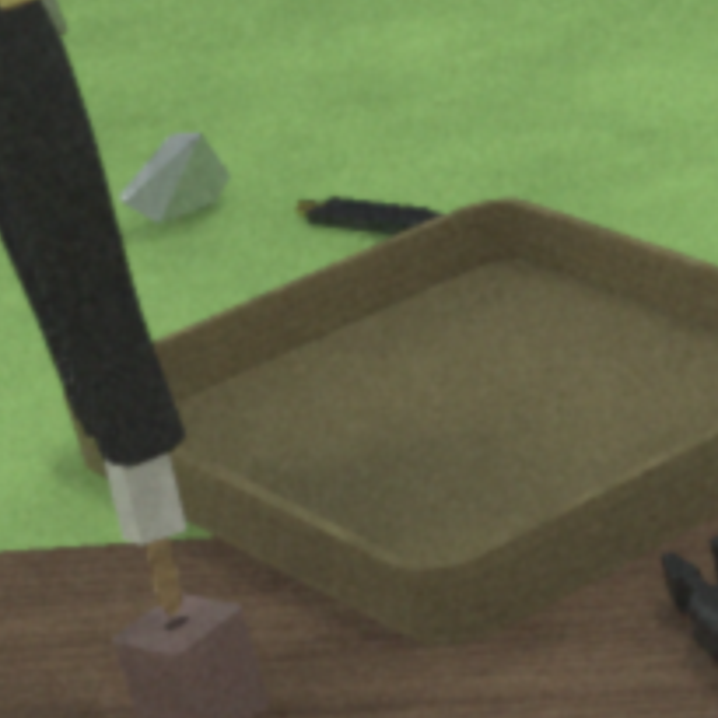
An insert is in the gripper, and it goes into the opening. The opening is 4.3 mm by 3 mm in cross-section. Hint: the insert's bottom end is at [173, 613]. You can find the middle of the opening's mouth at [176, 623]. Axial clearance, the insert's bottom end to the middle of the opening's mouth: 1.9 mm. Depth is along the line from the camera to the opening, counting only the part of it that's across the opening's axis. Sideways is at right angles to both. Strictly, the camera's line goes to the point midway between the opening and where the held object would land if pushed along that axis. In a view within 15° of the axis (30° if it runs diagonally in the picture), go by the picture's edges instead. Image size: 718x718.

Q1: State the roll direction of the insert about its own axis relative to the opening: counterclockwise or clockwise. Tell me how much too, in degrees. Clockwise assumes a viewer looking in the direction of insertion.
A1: Unclear from this view: probably between 47° clockwise and 17° counterclockwise. A closer look or another angle would help.

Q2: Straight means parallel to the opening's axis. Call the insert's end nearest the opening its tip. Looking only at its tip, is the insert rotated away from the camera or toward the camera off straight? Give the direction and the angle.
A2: Toward the camera, 9°

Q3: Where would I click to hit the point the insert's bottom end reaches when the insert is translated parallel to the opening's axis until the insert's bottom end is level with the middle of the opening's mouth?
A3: [176, 623]

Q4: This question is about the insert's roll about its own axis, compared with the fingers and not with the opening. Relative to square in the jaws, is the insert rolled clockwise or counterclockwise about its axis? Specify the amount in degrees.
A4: Hard to tell from this view: somewhere between 4° clockwise and 59° counterclockwise. A closer look or another angle would help.

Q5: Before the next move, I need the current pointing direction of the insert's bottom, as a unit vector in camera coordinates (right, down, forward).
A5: [0.11, 0.91, 0.39]

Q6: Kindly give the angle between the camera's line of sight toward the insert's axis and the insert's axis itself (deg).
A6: 72°

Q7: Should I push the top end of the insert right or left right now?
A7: Left

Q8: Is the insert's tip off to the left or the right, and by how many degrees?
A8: The left, 4°
